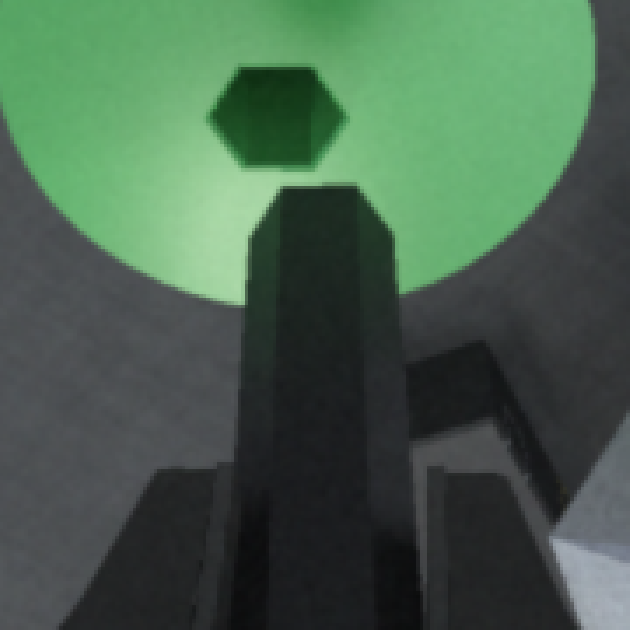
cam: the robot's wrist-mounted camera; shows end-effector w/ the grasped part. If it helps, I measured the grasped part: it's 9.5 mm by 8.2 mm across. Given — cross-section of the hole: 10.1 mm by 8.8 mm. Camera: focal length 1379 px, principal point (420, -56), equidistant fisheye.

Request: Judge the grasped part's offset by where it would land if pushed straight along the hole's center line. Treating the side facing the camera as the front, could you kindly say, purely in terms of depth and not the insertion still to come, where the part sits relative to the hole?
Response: In front of it

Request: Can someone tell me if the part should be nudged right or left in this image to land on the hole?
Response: It should be nudged left.

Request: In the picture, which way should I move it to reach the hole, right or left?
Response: left

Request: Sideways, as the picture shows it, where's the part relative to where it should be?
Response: Too far right
